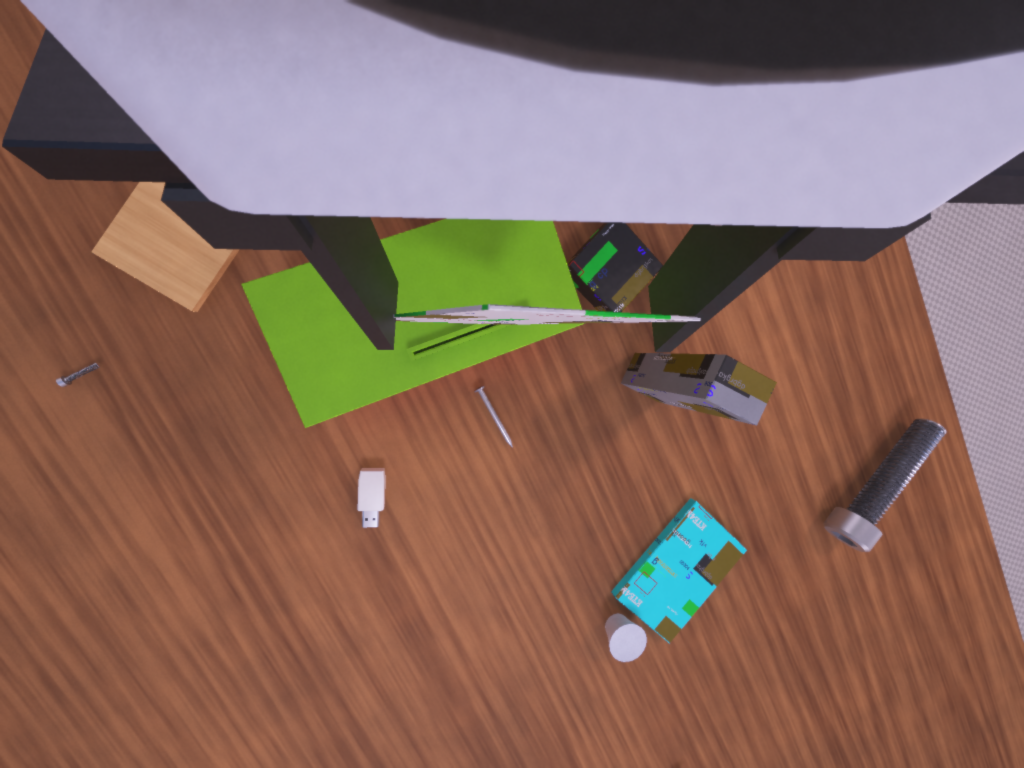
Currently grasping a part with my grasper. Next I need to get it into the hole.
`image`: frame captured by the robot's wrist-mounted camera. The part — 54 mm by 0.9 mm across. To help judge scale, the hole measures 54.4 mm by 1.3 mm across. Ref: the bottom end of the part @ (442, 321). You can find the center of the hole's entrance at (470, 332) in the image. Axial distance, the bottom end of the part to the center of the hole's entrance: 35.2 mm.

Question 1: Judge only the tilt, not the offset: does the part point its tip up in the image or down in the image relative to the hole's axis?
Up

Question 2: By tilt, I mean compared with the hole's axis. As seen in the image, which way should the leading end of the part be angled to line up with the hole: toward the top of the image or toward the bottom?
bottom

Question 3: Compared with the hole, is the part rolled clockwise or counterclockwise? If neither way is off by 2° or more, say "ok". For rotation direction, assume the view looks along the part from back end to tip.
Clockwise

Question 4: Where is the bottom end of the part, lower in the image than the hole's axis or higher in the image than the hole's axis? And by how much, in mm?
2.7 mm higher

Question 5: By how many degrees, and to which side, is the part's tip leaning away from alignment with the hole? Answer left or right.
20.9 degrees, left

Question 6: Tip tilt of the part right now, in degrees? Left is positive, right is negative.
+20.9°

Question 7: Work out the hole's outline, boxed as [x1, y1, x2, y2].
[415, 312, 524, 354]

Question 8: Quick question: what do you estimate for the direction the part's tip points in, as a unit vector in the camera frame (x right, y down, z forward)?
[-0.52, -0.11, 0.85]

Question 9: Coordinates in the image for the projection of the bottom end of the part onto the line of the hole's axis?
(479, 329)

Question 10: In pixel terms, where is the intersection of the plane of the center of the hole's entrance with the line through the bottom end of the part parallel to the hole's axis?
(440, 326)

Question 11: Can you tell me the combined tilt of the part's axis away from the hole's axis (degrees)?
21.1
